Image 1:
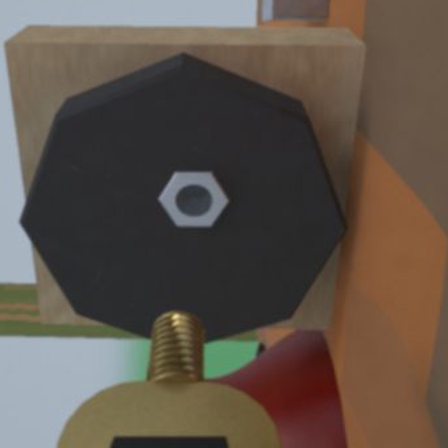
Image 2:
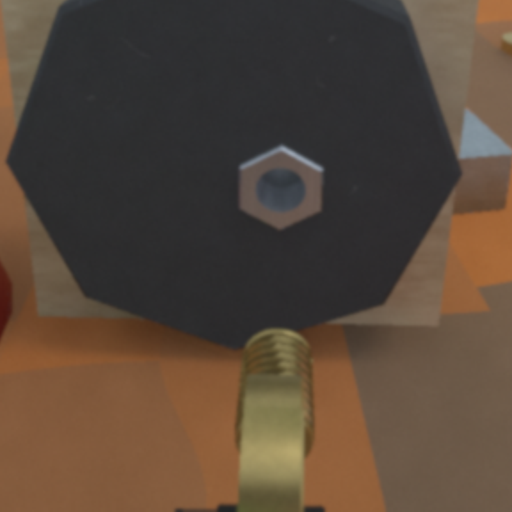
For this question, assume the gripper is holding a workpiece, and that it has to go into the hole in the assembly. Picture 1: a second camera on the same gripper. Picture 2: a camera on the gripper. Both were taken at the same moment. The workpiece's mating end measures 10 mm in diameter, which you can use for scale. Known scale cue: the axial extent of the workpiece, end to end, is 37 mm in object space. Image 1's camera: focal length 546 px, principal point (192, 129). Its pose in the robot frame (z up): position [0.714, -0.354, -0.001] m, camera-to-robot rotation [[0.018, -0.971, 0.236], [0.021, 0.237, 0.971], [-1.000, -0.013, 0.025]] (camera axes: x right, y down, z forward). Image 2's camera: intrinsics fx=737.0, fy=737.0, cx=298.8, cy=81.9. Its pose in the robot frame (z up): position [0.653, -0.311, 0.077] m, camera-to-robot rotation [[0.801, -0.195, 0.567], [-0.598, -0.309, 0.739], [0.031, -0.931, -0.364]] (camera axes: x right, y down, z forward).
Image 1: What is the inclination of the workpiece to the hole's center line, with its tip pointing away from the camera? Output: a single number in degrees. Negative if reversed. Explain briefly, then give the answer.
Tip at (178, 330)
20 mm back along its center line: (172, 424)
If it were straight, that would be at (171, 424)
The difference has a component of 0.0 px nearer to the camera
At about 4.58 px/mm, that's 0.0 / 4.58 = 0.0 mm
Its back end leans asin(0.0 / 20) = 0° that way
=> 0

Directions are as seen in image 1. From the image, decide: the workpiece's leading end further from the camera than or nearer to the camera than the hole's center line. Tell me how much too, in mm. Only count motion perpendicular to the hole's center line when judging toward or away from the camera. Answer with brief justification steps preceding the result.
Image 1: tip at (178, 330), hole at (193, 200)
Image 2: tip at (277, 355), hole at (280, 190)
Let g be the gap along the axis, d the offset away from image 1's camera, and s the offset to the right in image 1
s ≈ -1.7 mm
In image 1 it looks 24.3 mm out along the axis: 0.51 g + 0.86 d + 0.01 s = 24.3
In image 2 it looks 0.6 mm across the axis (right is positive): -1.0 d - 0.04 s = 0.6
Solving: g = 48.6 mm, d = -0.5 mm
=> nearer, 0.5 mm
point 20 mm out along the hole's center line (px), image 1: (191, 243)
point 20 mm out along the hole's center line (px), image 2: (278, 247)
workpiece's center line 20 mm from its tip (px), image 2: (272, 479)
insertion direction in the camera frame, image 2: [0.00, -0.36, 0.93]
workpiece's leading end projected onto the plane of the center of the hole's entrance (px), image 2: (283, 183)
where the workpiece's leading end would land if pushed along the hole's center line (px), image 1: (187, 198)

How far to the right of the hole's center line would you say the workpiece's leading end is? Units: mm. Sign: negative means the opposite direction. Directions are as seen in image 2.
0.6

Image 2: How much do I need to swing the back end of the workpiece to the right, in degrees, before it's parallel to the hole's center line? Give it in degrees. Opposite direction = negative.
0
